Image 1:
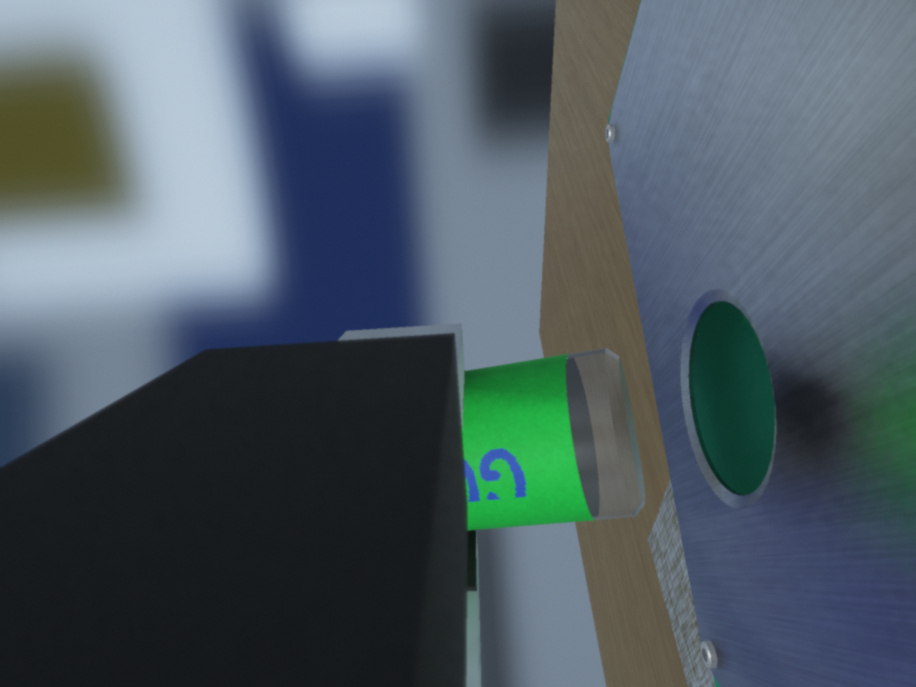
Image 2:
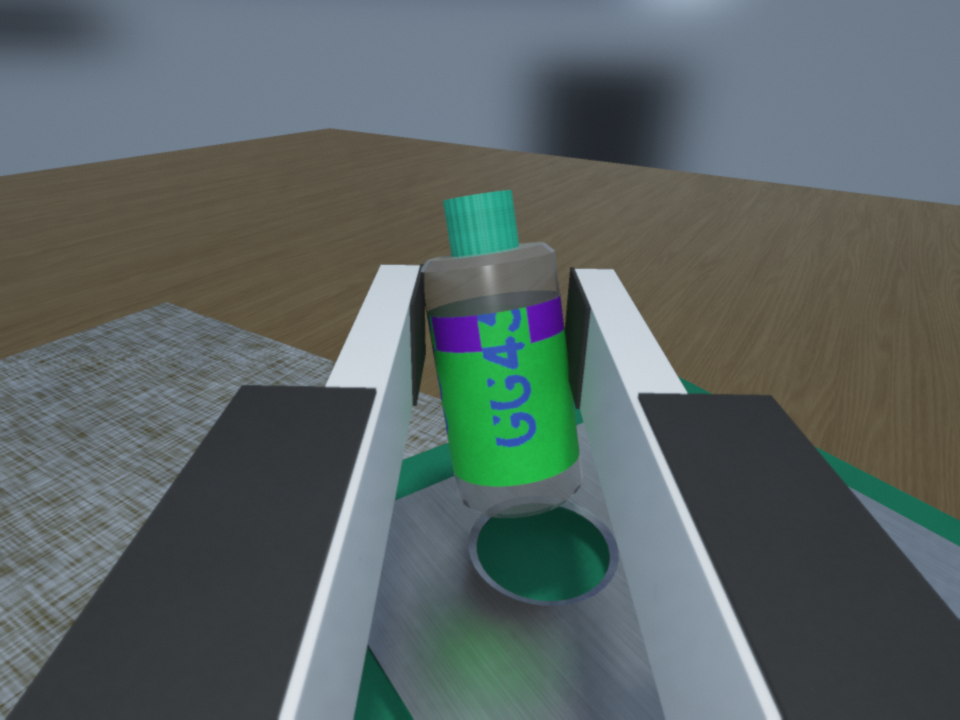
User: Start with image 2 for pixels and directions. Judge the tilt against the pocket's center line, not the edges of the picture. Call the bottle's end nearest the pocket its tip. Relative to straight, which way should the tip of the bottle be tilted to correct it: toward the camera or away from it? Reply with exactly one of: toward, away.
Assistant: away
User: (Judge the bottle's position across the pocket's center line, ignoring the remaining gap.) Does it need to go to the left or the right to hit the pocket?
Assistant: right
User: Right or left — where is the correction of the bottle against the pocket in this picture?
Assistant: Right
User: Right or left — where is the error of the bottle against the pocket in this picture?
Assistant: Left
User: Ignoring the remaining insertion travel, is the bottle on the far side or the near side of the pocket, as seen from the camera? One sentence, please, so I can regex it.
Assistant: It is on the far side.
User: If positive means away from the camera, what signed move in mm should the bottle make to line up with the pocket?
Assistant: -2 mm
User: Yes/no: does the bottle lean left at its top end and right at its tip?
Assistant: yes
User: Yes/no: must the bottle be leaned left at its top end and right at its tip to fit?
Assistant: no
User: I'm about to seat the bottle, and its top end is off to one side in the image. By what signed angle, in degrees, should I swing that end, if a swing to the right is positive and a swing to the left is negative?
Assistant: 12°
